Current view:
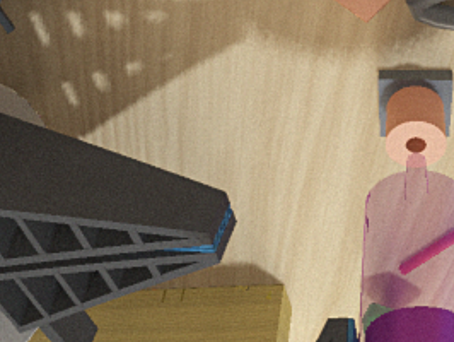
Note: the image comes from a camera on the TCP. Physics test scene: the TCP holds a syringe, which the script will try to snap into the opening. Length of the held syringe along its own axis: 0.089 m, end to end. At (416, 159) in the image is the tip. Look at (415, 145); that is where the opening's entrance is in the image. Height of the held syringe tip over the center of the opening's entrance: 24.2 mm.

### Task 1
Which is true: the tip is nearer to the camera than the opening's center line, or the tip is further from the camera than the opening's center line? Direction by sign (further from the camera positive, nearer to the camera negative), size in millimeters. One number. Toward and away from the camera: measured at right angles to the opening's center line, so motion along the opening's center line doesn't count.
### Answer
-16.3
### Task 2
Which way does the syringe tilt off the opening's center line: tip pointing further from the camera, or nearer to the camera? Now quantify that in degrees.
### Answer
0°
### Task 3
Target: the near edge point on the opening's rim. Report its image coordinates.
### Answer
(415, 137)
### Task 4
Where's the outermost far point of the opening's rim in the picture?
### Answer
(416, 152)
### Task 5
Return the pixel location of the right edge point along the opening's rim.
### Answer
(426, 144)
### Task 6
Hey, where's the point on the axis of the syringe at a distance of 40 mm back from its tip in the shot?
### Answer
(419, 309)
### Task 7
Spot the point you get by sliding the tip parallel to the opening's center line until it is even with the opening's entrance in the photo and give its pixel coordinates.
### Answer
(414, 96)
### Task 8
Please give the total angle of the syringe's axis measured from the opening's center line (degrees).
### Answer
0°
